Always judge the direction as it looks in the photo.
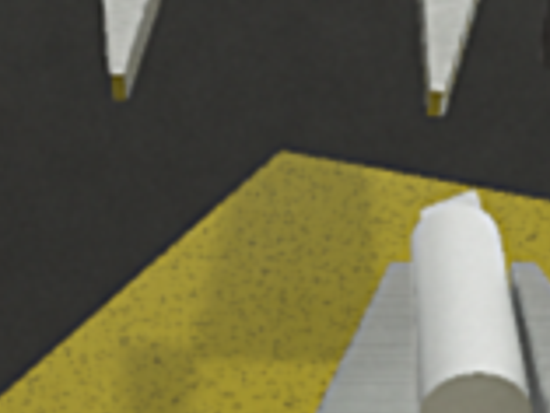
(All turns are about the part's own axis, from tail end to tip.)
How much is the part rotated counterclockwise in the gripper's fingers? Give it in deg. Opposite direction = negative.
23
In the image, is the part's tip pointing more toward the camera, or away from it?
away
